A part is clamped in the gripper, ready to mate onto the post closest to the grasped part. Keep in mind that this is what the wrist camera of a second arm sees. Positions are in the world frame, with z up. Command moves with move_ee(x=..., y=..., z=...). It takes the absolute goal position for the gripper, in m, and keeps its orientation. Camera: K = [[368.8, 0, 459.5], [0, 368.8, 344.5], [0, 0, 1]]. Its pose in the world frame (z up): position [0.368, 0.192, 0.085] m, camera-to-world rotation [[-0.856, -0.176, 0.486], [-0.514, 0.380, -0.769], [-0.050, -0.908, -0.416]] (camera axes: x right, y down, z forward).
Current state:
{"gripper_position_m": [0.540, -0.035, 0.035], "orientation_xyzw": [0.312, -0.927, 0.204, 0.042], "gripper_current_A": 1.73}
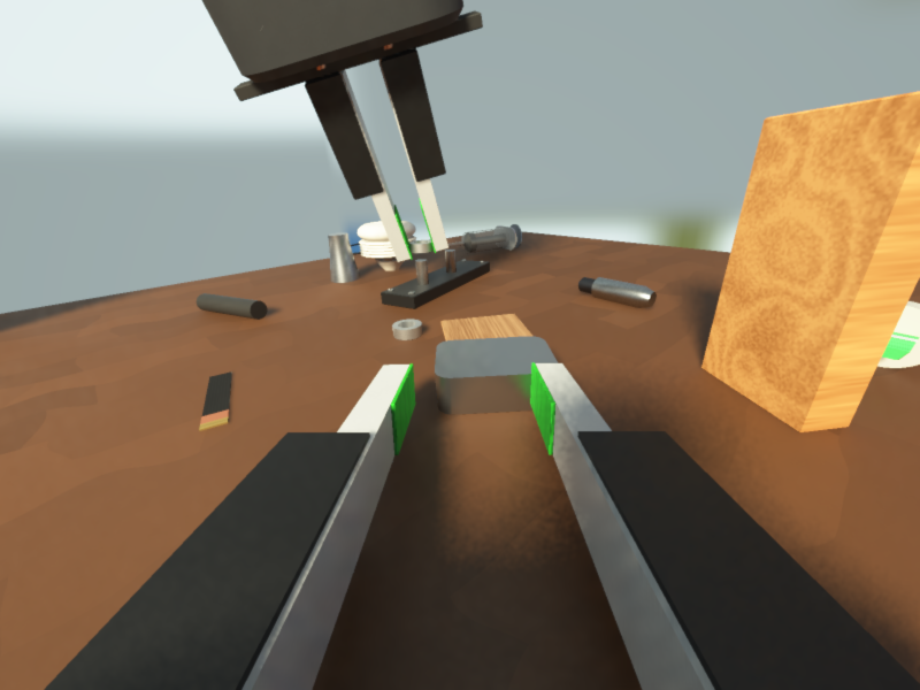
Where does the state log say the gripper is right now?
[0.540, -0.035, 0.035]

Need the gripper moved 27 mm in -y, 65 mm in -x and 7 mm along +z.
move_ee(x=0.475, y=-0.062, z=0.042)
